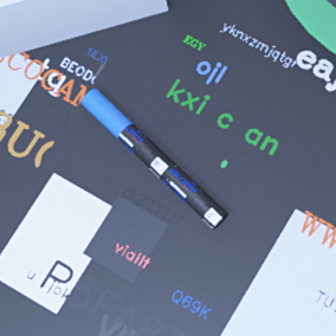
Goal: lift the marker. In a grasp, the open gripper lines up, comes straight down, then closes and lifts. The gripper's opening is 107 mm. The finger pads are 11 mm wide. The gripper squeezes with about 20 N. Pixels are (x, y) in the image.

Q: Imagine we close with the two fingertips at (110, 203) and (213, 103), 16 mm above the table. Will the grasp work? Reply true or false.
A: false
